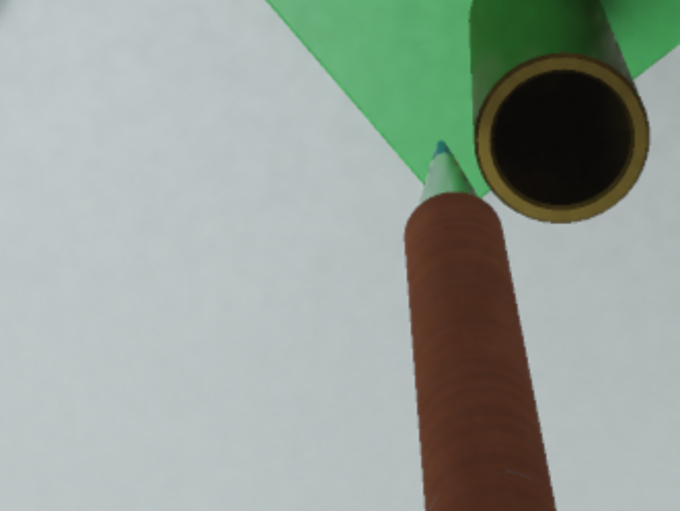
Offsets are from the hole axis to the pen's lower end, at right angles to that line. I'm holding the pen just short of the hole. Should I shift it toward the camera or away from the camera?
I should shift it away from the camera.

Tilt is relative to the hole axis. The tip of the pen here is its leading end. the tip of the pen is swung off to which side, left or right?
left

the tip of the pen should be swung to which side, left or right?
right

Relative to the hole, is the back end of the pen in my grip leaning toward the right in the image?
Yes

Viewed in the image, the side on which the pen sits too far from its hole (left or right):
Left

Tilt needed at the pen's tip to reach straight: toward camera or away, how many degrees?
Away, 8°
